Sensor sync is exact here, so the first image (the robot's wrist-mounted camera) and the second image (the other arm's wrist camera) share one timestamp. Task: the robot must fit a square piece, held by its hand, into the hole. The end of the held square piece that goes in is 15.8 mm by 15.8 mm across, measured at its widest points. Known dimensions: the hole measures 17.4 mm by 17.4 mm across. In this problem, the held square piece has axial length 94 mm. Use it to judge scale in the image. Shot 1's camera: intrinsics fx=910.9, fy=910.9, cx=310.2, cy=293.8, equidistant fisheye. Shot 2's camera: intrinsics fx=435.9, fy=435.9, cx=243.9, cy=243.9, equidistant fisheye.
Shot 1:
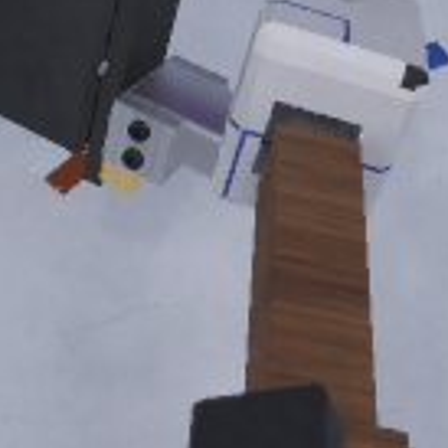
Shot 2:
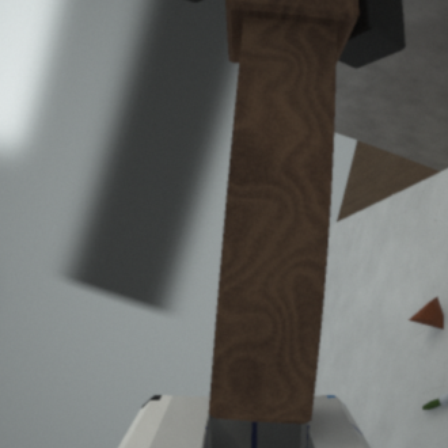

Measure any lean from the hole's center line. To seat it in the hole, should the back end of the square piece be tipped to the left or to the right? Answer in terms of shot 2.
left
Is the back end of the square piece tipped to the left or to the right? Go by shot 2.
right
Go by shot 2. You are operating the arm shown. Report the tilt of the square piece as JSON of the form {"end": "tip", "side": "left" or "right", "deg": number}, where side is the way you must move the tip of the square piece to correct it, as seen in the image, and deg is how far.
{"end": "tip", "side": "right", "deg": 5}
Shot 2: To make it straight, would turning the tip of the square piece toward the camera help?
No
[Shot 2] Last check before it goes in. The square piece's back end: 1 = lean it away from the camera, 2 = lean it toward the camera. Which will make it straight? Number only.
2
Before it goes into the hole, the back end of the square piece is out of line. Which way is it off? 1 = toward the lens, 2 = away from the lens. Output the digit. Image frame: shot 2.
2
